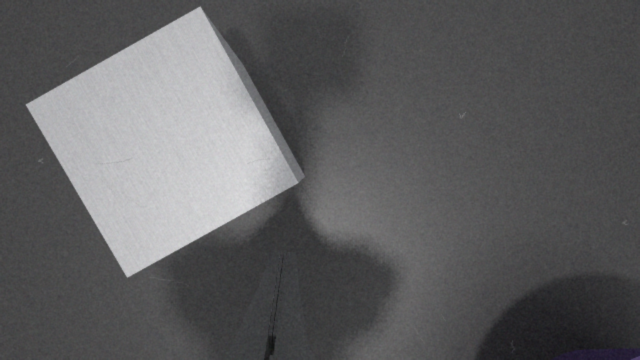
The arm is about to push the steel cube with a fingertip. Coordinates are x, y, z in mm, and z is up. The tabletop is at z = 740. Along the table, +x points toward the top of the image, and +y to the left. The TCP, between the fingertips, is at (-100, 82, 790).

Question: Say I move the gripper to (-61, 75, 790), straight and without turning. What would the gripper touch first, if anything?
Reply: The steel cube
